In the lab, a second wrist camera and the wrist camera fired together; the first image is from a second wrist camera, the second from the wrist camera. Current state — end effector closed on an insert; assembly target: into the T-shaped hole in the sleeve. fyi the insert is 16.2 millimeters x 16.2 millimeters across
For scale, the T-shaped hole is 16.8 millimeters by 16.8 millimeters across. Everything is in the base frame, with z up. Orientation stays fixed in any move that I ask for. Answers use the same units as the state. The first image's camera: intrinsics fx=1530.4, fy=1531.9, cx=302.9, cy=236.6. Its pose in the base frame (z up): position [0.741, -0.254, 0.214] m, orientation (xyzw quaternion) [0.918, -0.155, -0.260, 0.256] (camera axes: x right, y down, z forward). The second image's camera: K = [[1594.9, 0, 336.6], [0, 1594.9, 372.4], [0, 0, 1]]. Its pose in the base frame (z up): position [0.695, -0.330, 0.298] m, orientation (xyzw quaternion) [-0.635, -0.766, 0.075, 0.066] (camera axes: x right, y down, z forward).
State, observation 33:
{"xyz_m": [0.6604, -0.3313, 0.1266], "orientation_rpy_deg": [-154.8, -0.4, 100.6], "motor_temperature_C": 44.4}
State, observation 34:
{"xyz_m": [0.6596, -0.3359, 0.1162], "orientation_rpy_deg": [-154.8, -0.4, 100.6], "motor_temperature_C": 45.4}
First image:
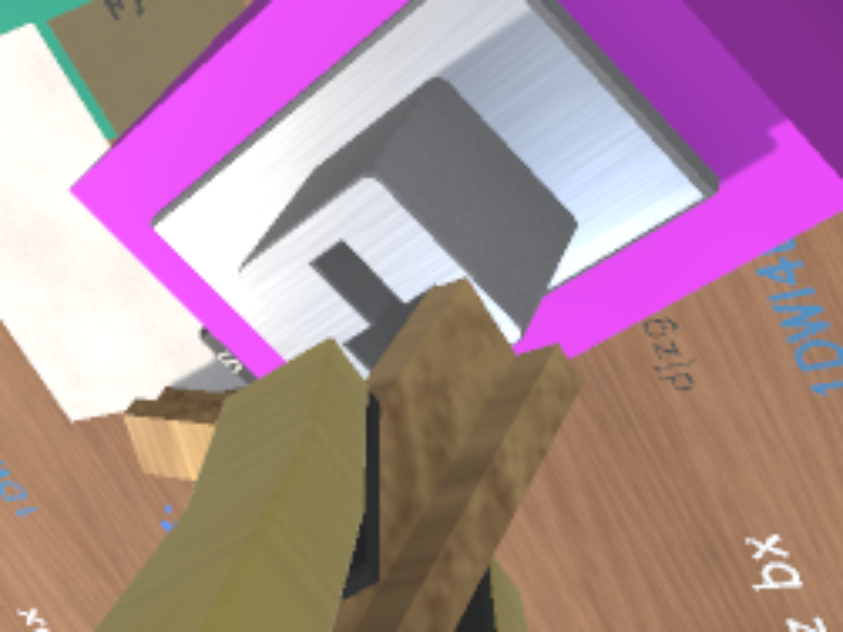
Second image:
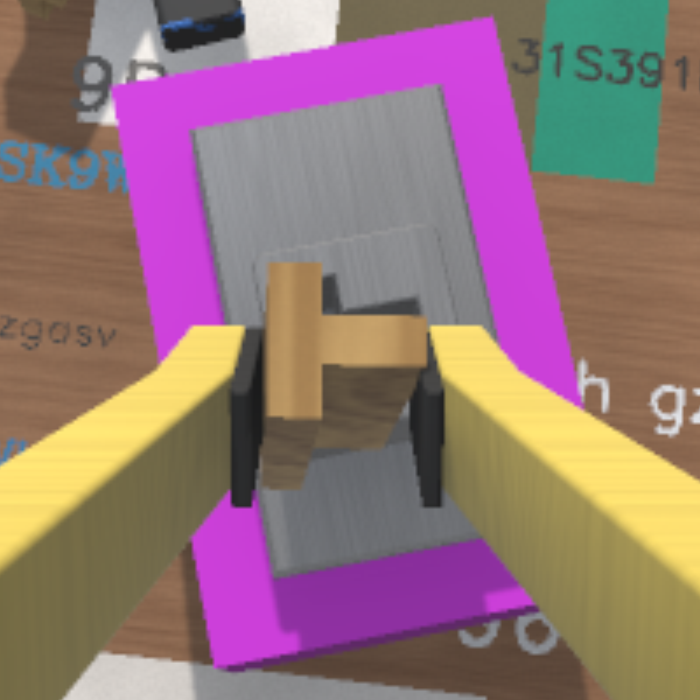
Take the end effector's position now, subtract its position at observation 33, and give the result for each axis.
[-0.0008, -0.0046, -0.0104]

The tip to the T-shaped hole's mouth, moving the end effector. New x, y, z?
[0.6435, -0.3332, 0.1092]

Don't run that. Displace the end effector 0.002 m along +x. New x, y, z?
[0.6616, -0.3359, 0.1162]
